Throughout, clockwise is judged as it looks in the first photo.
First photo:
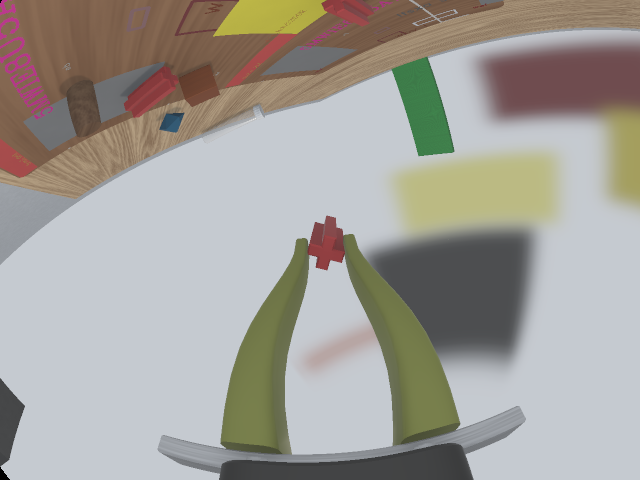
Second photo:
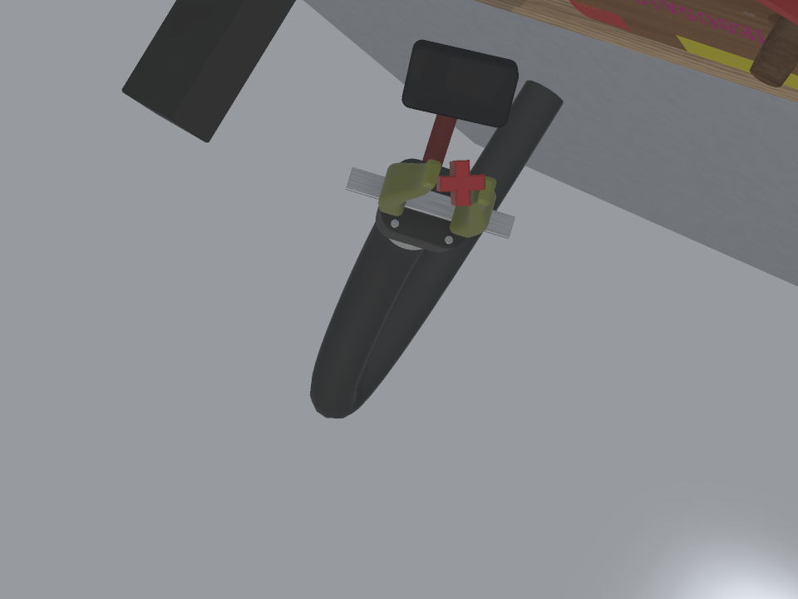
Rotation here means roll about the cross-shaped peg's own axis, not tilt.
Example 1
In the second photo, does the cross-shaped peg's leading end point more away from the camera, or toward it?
toward
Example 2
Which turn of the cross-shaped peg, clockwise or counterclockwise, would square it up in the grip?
counterclockwise
